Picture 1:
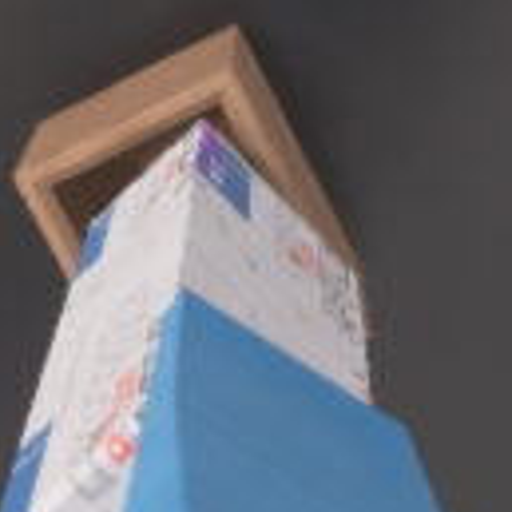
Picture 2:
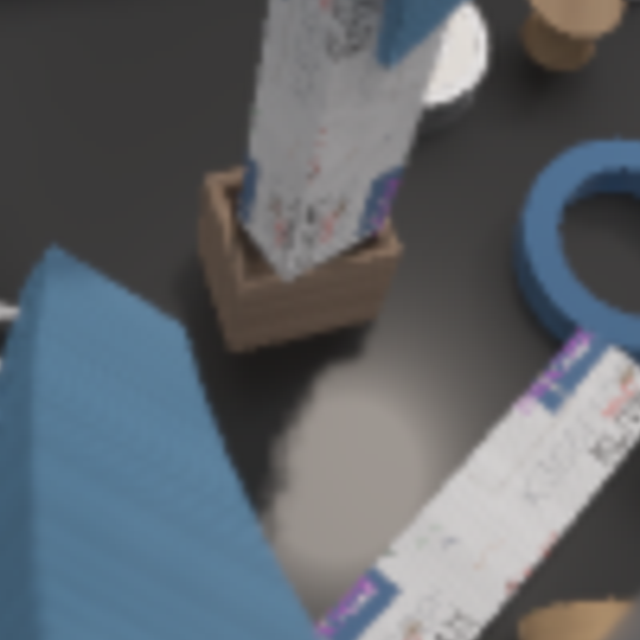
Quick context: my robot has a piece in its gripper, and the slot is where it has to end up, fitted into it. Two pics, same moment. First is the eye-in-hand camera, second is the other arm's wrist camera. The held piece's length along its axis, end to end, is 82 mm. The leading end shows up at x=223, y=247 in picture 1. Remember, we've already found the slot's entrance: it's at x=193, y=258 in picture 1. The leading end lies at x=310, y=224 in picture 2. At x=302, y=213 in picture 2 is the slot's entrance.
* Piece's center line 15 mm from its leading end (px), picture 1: x=219, y=290
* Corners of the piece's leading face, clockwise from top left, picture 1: x=102, y=222, x=202, y=127, x=344, y=272, x=243, y=364
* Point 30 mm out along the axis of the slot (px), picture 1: x=180, y=351
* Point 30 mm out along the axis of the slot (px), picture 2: x=324, y=117
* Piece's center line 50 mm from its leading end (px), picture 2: x=351, y=50
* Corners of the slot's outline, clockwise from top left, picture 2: x=221, y=184, x=351, y=156, x=384, y=243, x=251, y=273
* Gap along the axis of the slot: 1.9 mm
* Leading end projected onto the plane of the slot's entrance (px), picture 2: x=309, y=229
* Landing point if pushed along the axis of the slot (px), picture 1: x=224, y=242

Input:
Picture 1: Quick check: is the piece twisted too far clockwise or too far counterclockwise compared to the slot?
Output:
counterclockwise

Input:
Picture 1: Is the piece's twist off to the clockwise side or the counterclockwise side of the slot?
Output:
counterclockwise

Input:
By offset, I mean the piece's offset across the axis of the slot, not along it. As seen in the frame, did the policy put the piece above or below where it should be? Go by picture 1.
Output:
Above

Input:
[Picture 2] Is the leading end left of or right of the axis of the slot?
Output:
Right

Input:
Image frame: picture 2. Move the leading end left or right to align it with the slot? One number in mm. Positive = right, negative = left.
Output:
-1.7
